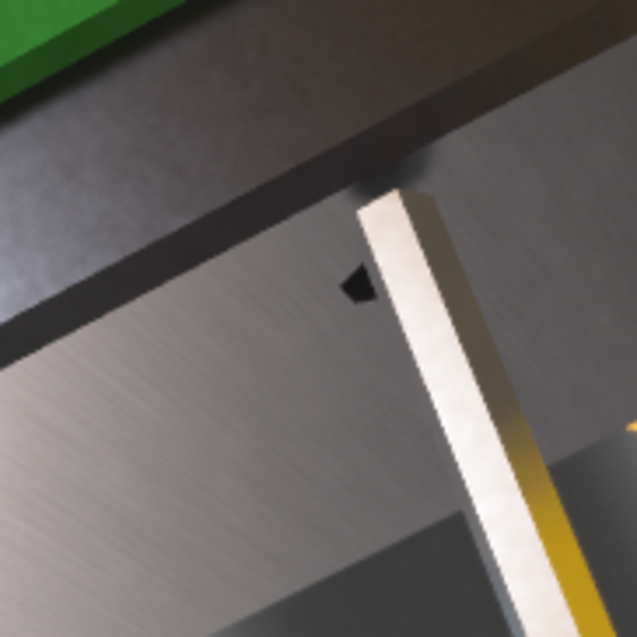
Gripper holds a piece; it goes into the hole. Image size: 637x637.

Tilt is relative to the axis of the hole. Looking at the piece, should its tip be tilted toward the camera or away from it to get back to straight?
toward

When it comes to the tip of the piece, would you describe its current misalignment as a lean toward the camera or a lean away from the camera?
Away

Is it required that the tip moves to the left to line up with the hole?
yes

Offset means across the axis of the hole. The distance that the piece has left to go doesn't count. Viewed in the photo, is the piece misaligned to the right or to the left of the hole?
Right

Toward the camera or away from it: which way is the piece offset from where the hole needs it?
Toward

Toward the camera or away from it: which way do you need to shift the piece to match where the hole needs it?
Away

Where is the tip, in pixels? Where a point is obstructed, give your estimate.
[391, 212]

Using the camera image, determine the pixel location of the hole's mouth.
[382, 277]

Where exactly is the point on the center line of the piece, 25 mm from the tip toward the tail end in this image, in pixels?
[547, 594]

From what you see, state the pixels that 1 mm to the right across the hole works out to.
16.7

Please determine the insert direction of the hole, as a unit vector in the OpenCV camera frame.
[-0.38, -0.88, 0.28]

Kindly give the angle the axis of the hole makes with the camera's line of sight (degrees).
61°

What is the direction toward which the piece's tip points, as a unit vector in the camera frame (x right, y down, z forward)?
[-0.36, -0.88, 0.31]

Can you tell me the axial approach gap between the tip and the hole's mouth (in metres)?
0.001 m

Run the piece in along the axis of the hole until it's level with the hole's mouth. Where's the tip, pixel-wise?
[383, 194]
